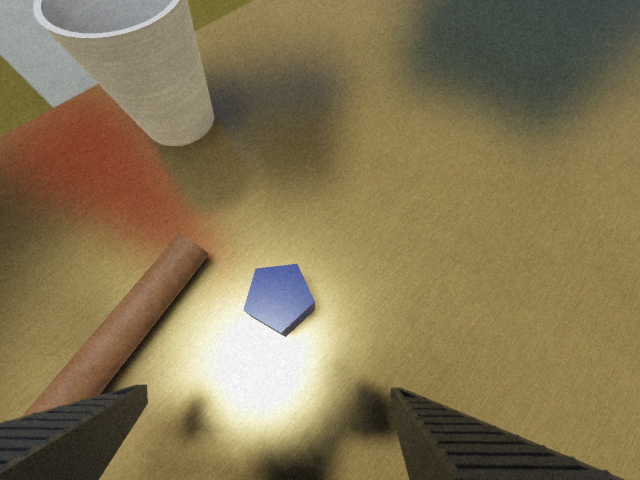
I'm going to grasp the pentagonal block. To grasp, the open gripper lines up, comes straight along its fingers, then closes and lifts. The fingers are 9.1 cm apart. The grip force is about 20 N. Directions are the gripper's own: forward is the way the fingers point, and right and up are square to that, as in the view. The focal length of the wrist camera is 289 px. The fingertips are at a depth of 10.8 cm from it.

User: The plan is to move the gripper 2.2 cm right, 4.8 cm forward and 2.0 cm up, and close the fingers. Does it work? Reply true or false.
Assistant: true

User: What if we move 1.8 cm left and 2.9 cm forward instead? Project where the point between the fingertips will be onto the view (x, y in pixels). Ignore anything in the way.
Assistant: (241, 355)

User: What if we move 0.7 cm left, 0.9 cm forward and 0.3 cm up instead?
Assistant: (256, 374)
